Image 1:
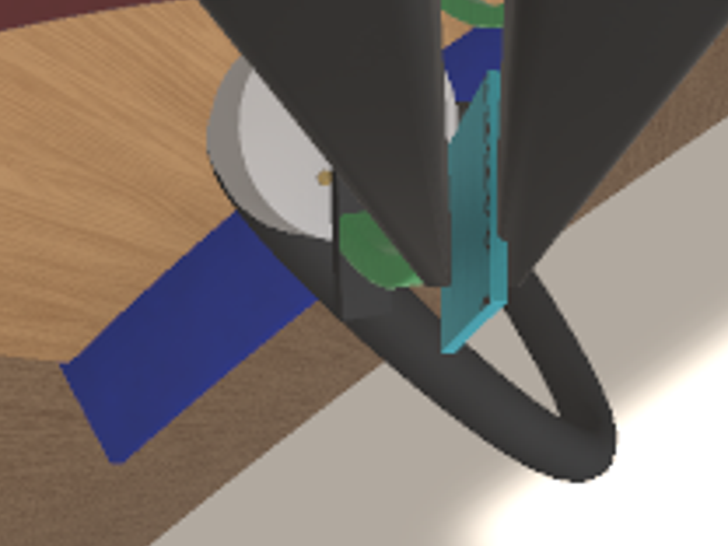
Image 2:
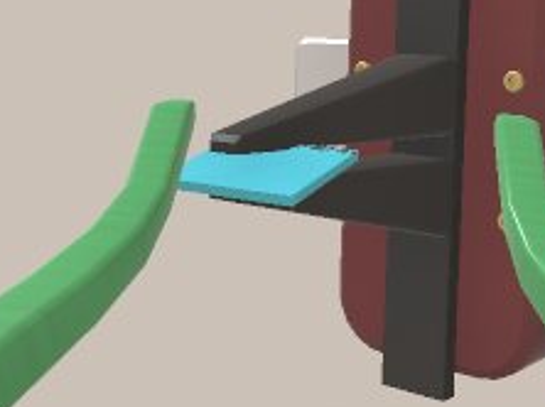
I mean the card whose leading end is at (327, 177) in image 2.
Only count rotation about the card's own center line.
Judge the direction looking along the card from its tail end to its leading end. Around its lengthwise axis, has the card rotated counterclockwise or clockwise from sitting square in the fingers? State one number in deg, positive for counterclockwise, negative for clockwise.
-16
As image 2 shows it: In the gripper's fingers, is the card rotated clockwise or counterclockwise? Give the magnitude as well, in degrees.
counterclockwise, 16 degrees
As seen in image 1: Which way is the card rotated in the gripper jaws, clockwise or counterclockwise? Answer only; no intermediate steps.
clockwise
